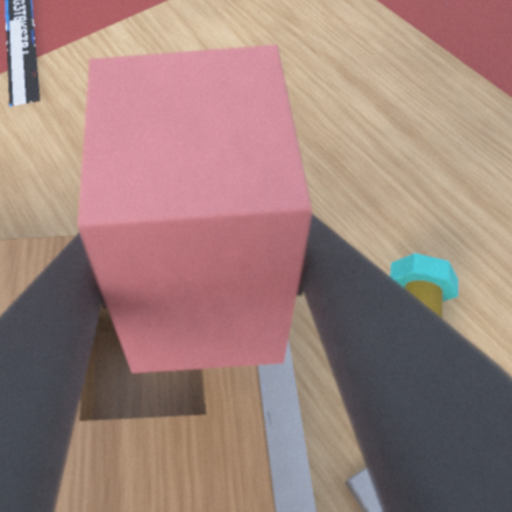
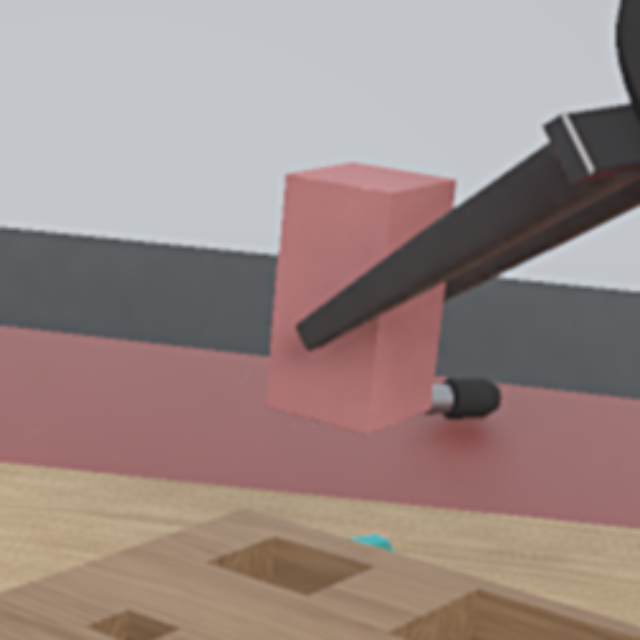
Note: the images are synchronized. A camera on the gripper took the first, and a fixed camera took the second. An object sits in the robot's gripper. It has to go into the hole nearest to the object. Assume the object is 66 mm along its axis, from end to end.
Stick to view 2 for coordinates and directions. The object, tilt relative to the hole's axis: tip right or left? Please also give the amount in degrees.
Right, 0.2°
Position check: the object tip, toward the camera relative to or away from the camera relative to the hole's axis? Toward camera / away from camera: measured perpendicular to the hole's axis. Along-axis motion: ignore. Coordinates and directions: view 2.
Away
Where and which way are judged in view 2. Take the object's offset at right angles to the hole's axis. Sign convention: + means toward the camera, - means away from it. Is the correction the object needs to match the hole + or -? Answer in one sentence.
The correction is +.
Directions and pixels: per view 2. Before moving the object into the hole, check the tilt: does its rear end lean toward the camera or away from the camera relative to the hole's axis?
Toward
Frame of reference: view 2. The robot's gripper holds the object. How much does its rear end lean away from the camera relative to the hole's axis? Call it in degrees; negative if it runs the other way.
-2.3
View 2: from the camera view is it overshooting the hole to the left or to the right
to the right
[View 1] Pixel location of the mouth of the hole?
(142, 353)
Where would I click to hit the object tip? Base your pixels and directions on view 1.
(202, 295)
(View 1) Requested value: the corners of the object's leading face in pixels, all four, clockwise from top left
(132, 236), (263, 227), (283, 363), (132, 373)
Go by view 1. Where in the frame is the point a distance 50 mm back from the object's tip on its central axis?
(192, 179)
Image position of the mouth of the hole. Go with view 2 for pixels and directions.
(290, 564)
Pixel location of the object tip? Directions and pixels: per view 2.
(348, 408)
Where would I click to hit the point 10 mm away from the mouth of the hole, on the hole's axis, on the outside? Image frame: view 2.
(293, 531)
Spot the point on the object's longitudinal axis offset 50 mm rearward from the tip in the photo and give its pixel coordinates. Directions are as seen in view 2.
(365, 233)
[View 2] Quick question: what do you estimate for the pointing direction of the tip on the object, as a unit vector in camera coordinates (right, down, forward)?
[-0.05, 0.94, 0.35]
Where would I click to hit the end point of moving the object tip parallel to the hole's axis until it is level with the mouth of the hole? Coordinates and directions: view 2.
(333, 553)
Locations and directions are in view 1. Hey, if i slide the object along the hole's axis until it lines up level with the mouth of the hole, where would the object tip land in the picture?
(202, 361)
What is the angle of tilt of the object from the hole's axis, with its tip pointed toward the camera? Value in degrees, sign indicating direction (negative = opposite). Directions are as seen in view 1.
-0.9
